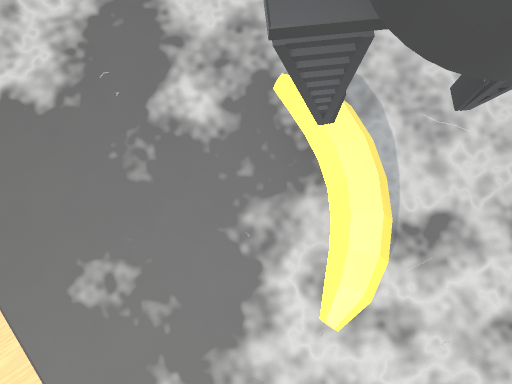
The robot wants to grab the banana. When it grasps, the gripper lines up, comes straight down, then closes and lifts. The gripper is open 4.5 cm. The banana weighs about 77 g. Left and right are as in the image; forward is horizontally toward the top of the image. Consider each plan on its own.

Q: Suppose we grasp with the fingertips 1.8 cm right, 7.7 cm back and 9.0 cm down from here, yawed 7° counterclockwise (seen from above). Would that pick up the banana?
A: No.

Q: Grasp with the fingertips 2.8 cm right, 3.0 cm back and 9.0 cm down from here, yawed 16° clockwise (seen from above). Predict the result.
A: A finger hits the banana on the way in.
